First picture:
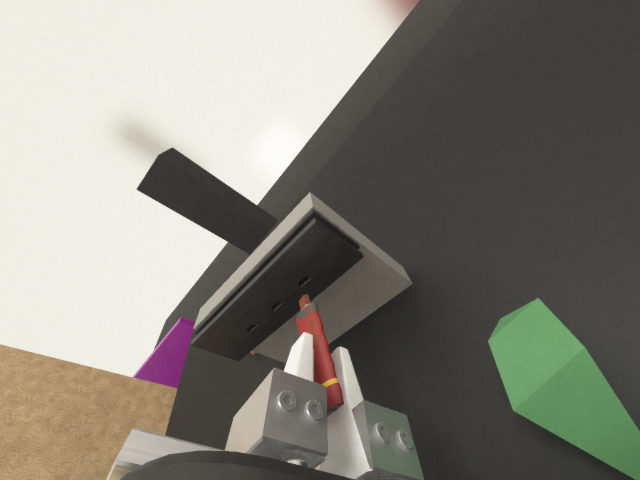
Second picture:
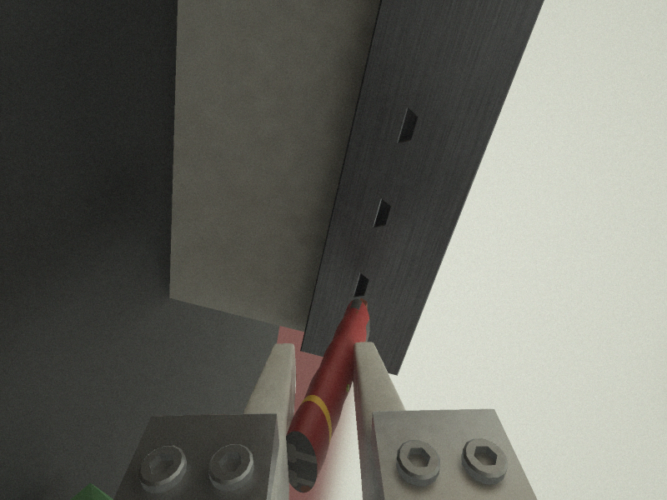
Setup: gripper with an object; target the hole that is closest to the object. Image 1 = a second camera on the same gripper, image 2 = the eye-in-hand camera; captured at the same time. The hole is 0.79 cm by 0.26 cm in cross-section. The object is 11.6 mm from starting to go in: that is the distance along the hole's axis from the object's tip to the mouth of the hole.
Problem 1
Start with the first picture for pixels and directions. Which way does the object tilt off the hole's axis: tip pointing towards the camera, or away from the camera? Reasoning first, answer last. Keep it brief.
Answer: Tip at (302, 298)
30 mm back along its center line: (318, 361)
If it were straight, that would be at (307, 359)
The difference has a component of 4.9 px away from the camera
At about 1.45 px/mm, that's 4.9 / 1.45 = 3.4 mm
Its back end leans asin(3.4 / 30) = 7° that way, so its tip points towards the camera
So: Towards

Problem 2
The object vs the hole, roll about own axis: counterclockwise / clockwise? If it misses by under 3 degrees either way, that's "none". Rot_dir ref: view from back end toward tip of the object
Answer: Counterclockwise

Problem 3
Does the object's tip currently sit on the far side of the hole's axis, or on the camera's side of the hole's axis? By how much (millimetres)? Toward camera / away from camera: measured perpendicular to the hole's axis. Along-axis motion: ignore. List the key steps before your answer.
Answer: The first picture: tip at (302, 298), hole at (304, 281)
The second picture: tip at (363, 308), hole at (361, 286)
Let g be the gap along the axis, d the offset away from the first picture's camera, and s the offset to the right in the first picture
s ≈ -1.3 mm
In the first picture it looks 7.8 mm out along the axis: 0.7 g + 0.72 d + 0.01 s = 7.8
In the second picture it looks 5.7 mm out along the axis: 0.52 g - 0.69 d + 0.5 s = 5.7
Solving: g = 11.6 mm, d = -0.4 mm
So: 0.4 mm to the camera's side
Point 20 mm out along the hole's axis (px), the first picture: (307, 312)
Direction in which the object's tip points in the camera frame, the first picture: [-0.24, -0.64, 0.73]
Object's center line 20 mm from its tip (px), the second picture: (343, 356)
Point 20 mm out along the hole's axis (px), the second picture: (356, 328)
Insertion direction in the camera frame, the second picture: [0.12, -0.44, 0.89]
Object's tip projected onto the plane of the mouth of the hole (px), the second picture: (366, 285)
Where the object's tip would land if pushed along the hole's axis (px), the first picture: (301, 280)
